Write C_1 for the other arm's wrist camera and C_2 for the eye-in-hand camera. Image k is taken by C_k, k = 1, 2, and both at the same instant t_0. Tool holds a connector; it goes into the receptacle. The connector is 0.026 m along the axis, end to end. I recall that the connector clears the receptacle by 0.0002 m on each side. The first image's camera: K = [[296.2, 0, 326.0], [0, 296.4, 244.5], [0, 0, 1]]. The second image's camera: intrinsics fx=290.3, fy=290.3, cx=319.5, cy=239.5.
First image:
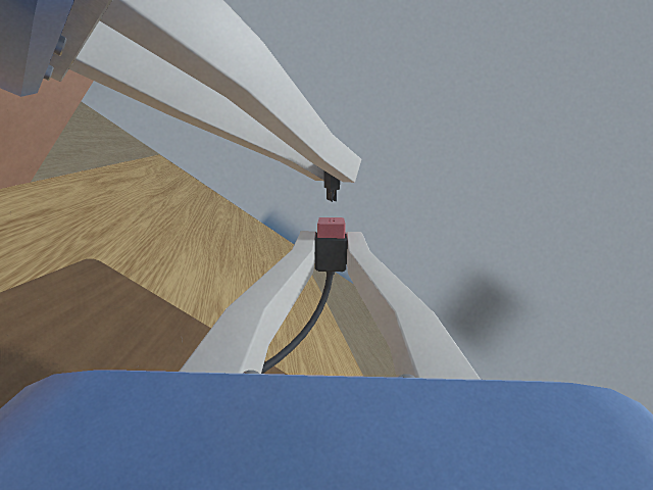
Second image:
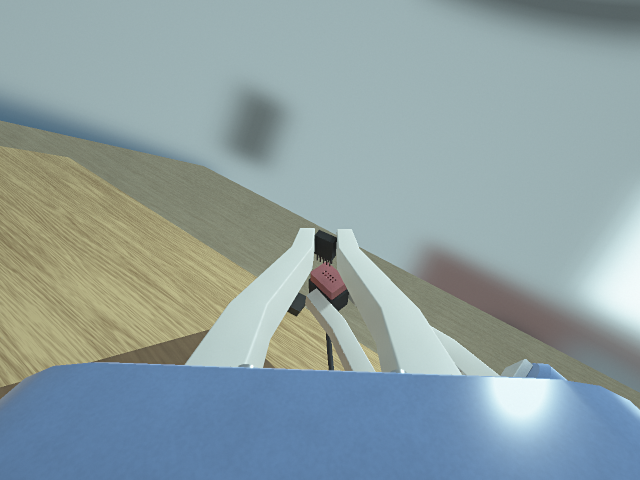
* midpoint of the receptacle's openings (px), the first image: [331, 220]
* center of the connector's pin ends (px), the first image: [331, 200]
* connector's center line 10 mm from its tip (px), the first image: [331, 184]
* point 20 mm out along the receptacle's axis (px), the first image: [332, 188]
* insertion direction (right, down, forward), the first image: [-0.01, 0.97, 0.25]
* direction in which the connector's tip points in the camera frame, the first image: [-0.02, 0.96, 0.28]
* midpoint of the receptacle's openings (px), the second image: [329, 276]
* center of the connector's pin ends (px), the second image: [324, 261]
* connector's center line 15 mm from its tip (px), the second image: [325, 247]
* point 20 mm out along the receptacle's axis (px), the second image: [329, 258]
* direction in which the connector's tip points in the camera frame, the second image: [-0.03, 0.69, 0.72]
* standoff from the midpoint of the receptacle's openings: 11.9 mm
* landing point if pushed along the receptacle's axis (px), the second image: [324, 272]
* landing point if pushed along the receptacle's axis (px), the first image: [331, 219]

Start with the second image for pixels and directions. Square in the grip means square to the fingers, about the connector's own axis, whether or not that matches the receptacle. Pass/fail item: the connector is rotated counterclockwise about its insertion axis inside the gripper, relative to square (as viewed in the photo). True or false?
False

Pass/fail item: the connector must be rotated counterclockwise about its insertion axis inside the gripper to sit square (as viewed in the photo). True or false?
True

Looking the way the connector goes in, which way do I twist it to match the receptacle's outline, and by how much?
Clockwise, 18°

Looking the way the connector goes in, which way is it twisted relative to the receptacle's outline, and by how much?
Counterclockwise, 18°

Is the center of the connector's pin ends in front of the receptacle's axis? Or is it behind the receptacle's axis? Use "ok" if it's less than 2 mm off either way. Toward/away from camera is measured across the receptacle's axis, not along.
behind

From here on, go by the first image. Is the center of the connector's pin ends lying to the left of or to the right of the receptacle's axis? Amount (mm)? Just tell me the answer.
0.3 mm left

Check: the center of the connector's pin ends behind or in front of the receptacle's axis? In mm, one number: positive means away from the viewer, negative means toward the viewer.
5.1

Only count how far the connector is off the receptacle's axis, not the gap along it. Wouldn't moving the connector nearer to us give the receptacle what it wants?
Yes
